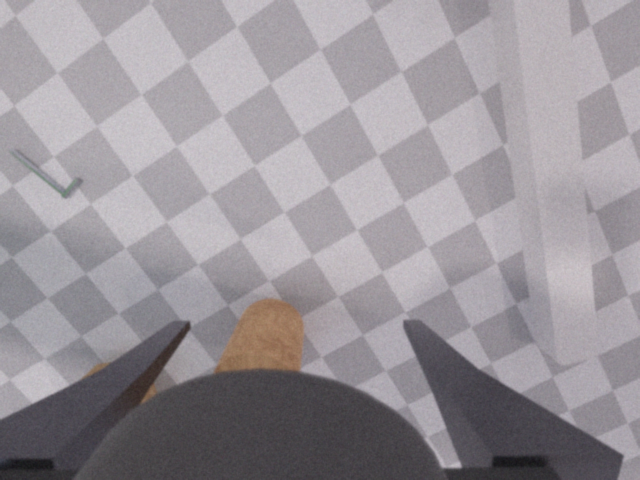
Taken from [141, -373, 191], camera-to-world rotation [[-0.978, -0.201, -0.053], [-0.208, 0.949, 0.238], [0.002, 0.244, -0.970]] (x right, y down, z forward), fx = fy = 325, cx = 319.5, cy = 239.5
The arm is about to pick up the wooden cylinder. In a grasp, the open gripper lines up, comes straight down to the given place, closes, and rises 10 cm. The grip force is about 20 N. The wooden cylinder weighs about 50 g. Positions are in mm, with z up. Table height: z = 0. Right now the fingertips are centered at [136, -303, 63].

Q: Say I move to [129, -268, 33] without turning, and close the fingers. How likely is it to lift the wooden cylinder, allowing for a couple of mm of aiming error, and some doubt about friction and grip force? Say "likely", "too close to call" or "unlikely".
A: likely
